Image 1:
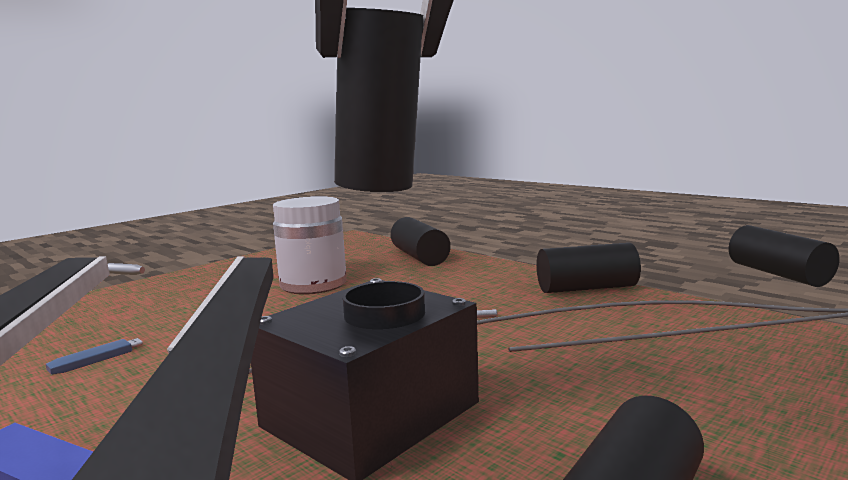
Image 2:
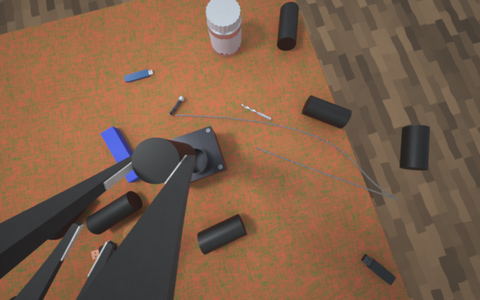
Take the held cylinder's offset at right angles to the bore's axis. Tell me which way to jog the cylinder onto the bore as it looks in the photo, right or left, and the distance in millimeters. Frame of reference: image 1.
Right, 1.3 millimeters
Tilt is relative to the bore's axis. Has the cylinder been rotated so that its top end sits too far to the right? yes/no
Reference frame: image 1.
yes
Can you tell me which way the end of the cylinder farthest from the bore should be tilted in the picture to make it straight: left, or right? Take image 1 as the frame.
Left
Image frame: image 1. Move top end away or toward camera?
away
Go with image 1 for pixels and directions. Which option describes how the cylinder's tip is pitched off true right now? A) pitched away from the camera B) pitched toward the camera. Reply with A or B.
A
